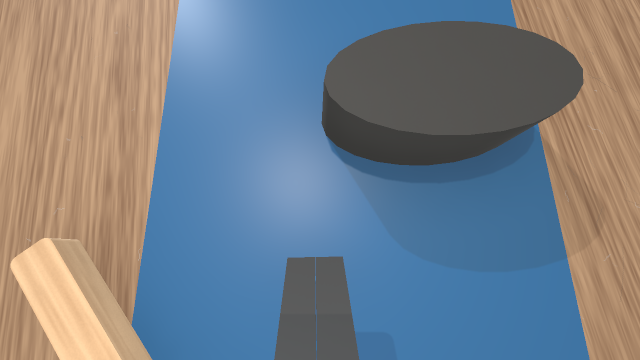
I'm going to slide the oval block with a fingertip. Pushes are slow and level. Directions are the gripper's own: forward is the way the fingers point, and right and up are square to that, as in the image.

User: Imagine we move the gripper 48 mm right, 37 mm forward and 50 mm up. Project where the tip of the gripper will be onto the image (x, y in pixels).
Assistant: [428, 115]

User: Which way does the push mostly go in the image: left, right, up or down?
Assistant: up

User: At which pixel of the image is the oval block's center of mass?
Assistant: [435, 99]

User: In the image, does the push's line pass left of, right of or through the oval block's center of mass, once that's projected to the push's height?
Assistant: Through it

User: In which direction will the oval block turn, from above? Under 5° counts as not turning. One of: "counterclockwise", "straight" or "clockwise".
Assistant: straight

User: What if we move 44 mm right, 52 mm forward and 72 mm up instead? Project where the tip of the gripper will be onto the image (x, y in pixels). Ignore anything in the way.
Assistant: [414, 58]

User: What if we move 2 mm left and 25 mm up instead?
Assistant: [308, 215]

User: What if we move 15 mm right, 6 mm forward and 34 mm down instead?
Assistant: [352, 332]
